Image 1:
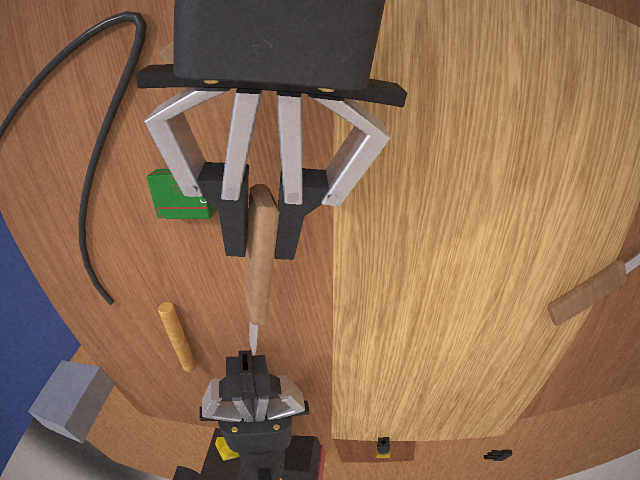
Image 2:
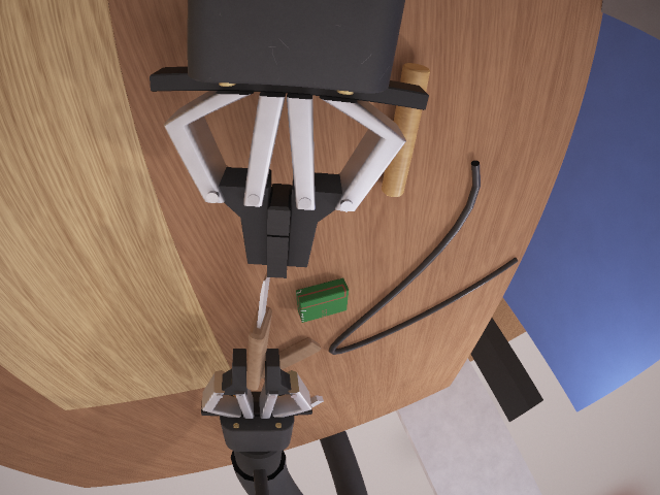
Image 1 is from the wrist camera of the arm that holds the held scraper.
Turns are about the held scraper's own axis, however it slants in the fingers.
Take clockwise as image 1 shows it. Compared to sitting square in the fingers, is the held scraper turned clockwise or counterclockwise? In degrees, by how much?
counterclockwise, 16 deg
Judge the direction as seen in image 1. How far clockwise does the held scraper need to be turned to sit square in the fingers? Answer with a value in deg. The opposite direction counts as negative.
+16
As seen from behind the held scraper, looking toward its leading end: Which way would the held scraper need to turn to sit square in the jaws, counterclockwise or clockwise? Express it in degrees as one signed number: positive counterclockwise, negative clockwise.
-16
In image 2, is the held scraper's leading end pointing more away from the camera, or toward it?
toward
